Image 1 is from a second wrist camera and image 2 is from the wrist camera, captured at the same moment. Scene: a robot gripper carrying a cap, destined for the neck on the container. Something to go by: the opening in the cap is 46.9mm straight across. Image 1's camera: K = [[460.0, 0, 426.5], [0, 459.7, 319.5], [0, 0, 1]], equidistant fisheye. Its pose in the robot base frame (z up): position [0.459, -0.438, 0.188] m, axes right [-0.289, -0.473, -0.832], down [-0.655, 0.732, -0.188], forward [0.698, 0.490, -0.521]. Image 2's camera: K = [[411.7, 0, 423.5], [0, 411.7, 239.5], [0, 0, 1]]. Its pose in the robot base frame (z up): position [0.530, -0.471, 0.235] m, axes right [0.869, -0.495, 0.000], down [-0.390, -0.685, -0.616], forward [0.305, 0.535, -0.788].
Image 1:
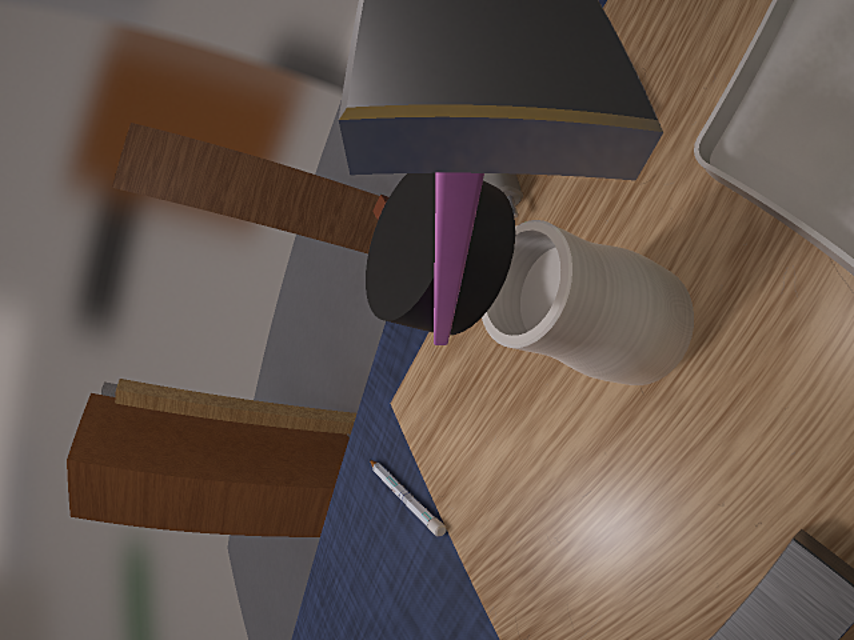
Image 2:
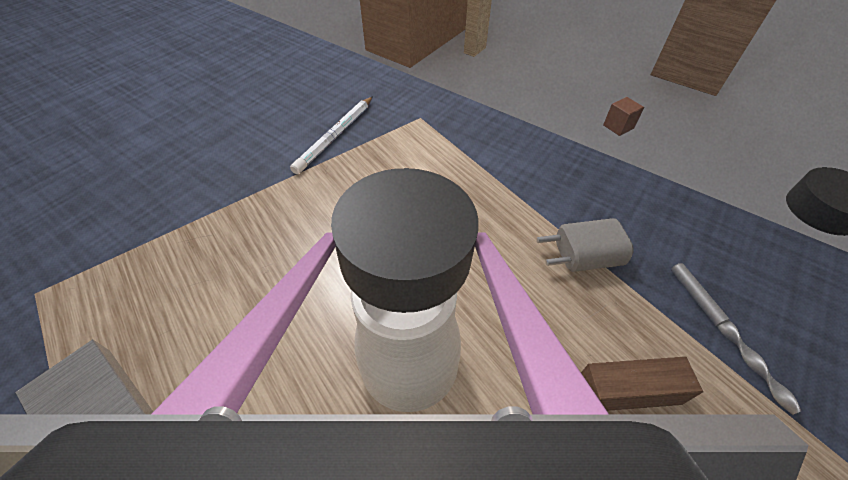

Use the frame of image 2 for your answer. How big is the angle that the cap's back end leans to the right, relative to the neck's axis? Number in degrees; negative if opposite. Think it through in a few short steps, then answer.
Leading end at (405,254)
20 mm back along its center line: (405,220)
If it were straight, that would be at (403,220)
The difference has a component of 1.8 px to the right
At about 2.89 px/mm, that's 1.8 / 2.89 = 0.6 mm
Its back end leans asin(0.6 / 20) = 2° that way, so its leading end points to the left
Answer: 2
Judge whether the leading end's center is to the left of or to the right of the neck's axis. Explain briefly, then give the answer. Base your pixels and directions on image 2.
Leading end at (405,254), neck at (403,289)
Gap along the axis ≈ 25.6 mm
Pushed straight on, it lands at (407,289)
Its miss has a component of 3.8 px to the right
Scale that way ≈ 2.31 px/mm
Offset = 3.8 / 2.31 = 1.6 mm
Answer: Right
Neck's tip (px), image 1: (519,282)
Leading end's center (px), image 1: (461,258)
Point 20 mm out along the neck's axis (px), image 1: (475,267)
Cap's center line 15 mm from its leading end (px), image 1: (422,244)
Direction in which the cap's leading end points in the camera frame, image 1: [0.83, 0.22, 0.51]
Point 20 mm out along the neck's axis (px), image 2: (402,262)
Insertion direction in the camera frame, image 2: [0.00, 0.62, 0.79]
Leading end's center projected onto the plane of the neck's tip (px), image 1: (519,277)
